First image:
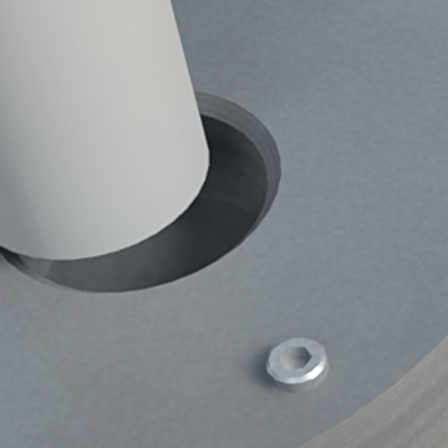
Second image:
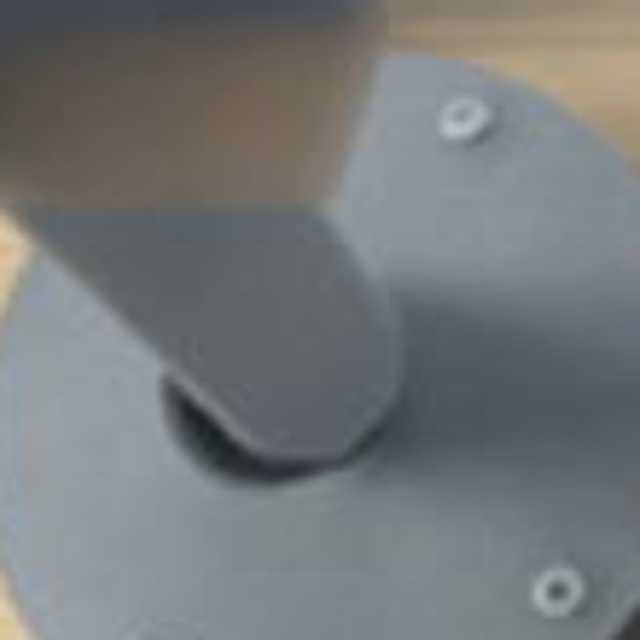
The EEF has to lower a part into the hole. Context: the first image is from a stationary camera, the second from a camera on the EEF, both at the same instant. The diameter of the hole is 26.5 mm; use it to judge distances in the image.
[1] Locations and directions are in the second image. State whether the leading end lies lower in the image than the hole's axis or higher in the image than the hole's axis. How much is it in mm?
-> Higher, 0.2 mm
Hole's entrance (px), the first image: (134, 185)
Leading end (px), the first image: (88, 173)
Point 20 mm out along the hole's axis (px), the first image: (87, 29)
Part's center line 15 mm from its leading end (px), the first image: (52, 56)
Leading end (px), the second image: (306, 363)
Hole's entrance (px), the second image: (277, 375)
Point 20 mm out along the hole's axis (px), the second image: (226, 318)
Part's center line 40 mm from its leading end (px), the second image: (197, 235)
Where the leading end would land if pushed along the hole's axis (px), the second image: (310, 368)
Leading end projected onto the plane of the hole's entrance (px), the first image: (93, 188)
